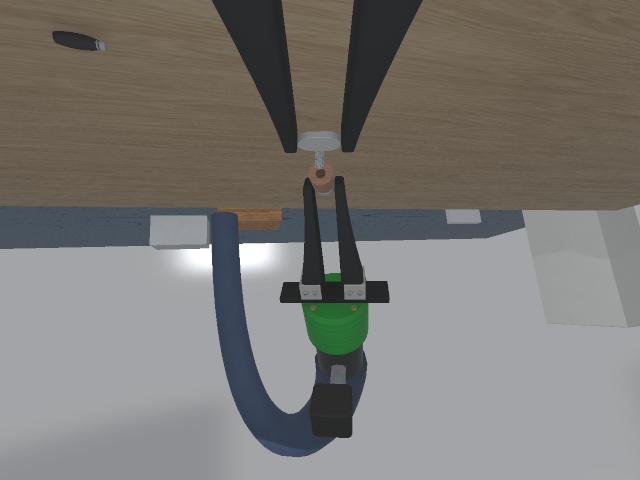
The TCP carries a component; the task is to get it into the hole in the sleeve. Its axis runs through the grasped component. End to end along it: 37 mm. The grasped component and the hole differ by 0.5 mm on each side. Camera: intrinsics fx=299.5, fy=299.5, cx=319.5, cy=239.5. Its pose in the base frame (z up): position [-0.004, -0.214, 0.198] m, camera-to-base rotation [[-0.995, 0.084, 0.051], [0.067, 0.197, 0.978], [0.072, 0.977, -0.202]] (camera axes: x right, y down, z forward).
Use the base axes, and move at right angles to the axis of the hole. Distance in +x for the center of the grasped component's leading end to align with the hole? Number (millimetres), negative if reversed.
0.7
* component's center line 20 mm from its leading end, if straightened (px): (314, 150)
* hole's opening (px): (320, 173)
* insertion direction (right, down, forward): [0.12, 0.13, 0.98]
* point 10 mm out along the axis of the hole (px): (318, 167)
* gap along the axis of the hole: 9.6 mm
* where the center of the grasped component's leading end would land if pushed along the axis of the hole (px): (321, 171)
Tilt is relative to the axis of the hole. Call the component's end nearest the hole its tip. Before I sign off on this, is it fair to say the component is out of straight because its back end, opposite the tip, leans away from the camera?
No
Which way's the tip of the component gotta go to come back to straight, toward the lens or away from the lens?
Toward
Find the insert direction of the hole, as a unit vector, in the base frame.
[-0.06, 1.00, -0.07]
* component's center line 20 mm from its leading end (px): (319, 150)
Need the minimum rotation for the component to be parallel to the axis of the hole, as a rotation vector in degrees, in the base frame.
[1, 1, 7]
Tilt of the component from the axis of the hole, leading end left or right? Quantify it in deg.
6° left
